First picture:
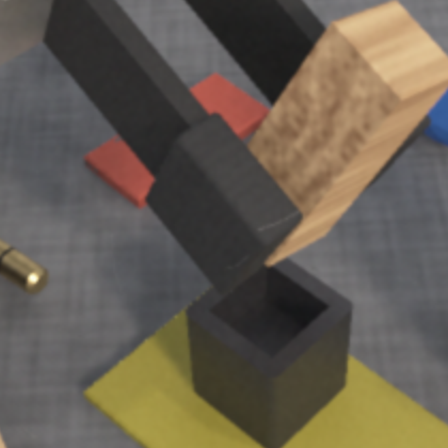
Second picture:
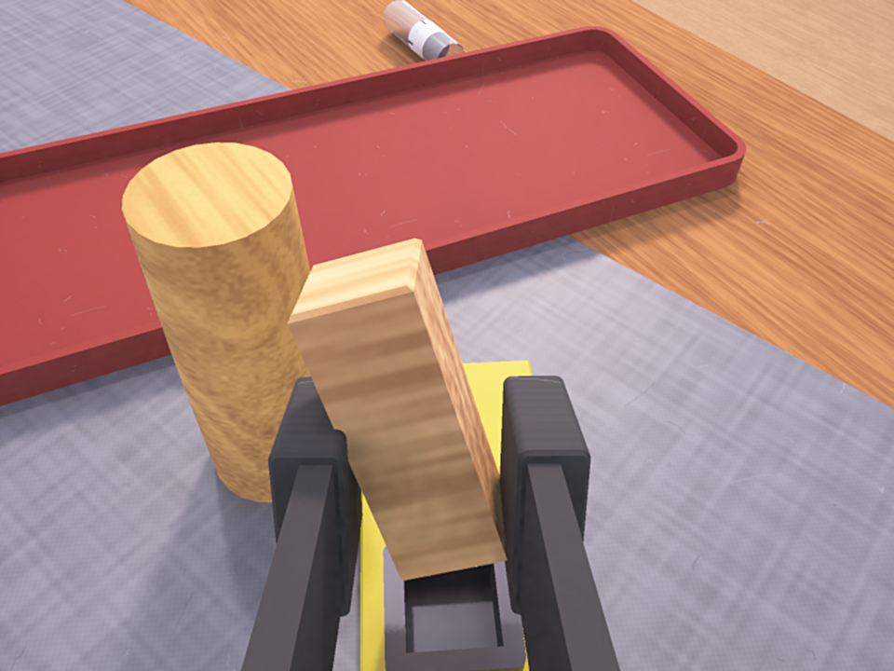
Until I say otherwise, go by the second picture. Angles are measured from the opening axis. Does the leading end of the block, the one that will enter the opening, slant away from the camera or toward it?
toward

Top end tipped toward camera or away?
away

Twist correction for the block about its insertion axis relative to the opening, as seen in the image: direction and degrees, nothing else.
counterclockwise 3°

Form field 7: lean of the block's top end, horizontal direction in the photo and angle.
Left, 18°
